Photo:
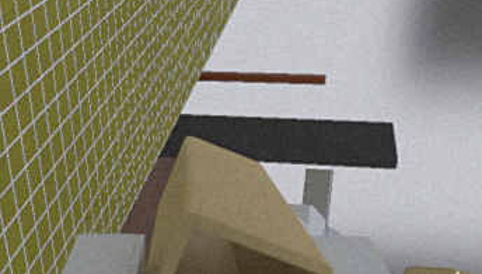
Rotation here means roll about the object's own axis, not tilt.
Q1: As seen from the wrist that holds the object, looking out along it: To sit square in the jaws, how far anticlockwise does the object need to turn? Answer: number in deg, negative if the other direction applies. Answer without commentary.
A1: 21
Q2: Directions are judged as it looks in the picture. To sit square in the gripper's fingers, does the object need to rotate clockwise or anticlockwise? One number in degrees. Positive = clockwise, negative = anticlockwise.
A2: -21
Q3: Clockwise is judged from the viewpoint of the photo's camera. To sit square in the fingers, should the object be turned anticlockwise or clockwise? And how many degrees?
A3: 21 degrees anticlockwise
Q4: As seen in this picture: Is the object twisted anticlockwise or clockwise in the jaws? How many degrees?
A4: 21 degrees clockwise
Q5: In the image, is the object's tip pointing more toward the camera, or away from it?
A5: Away
